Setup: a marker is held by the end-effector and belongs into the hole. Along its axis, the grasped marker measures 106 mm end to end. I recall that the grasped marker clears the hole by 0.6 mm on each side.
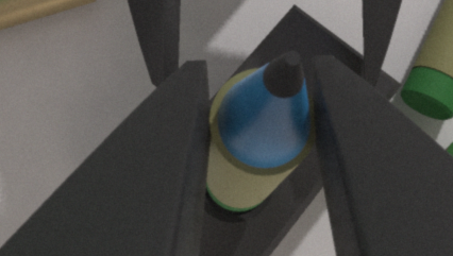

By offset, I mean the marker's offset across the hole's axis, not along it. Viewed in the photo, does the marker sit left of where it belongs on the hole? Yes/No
No

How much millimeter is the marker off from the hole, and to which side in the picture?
1.7 mm to the right

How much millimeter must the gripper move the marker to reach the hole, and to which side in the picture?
1.7 mm to the left

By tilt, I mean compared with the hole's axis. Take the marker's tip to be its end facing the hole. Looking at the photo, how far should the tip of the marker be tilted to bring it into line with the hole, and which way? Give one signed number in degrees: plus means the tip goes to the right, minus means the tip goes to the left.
6°

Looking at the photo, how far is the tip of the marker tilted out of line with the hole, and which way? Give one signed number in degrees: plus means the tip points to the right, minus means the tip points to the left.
-6°

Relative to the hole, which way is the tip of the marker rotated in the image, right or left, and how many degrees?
Left, 6 degrees
